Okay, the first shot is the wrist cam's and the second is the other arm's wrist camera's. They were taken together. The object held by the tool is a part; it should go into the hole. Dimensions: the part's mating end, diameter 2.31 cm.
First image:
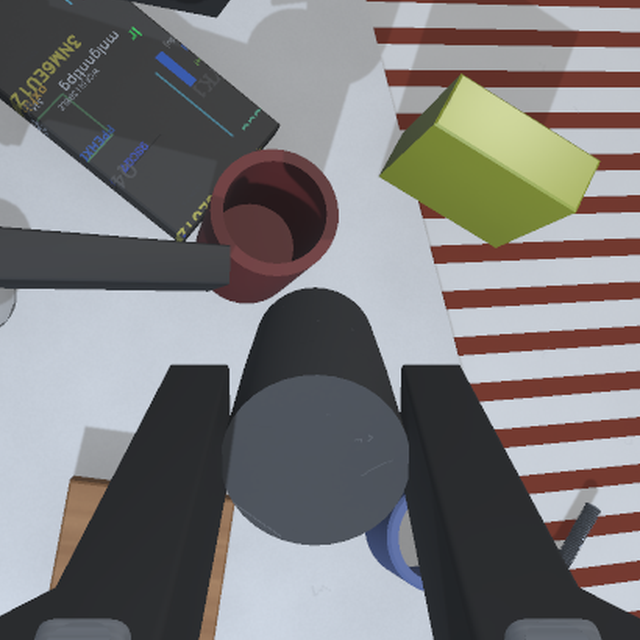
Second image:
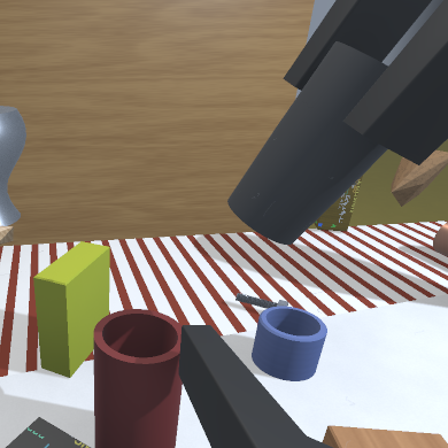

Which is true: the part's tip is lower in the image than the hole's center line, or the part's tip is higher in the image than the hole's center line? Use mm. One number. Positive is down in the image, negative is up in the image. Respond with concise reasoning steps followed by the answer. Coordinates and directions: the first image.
Tip at (314, 343), hole at (275, 211)
Gap along the axis ≈ 36.3 mm
Pushed straight in, it lands at (280, 355)
Its miss has a component of 143.7 px down in the image
Scale that way ≈ 4.49 px/mm
Offset = 143.7 / 4.49 = 32.0 mm
Answer: 32.0
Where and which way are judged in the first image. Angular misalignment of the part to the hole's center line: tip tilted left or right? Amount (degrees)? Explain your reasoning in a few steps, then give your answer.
Tip at (314, 343)
30 mm back along its center line: (315, 420)
If it were straight, that would be at (357, 328)
The difference has a component of 37.4 px left
At about 6.85 px/mm, that's 37.4 / 6.85 = 5.5 mm
Its back end leans asin(5.5 / 30) = 11° that way, so its tip points right
Answer: 11° right
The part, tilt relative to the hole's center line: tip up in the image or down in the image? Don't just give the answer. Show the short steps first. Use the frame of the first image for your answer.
Tip at (314, 343)
30 mm back along its center line: (315, 420)
If it were straight, that would be at (357, 328)
The difference has a component of 91.4 px down in the image
At about 7.09 px/mm, that's 91.4 / 7.09 = 12.9 mm
Its back end leans asin(12.9 / 30) = 25° that way, so its tip points up in the image
Answer: up
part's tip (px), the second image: (260, 219)
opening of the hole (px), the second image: (139, 333)
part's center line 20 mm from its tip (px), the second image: (312, 156)
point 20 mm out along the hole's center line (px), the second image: (142, 277)
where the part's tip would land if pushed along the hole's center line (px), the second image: (240, 328)
